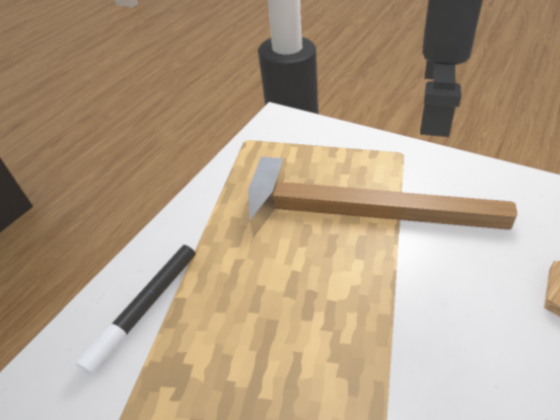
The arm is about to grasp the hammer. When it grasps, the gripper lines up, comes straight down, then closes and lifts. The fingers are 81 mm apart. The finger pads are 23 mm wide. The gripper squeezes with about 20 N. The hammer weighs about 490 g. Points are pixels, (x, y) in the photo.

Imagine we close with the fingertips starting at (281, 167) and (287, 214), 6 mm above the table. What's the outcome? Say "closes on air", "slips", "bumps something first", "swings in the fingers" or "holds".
holds
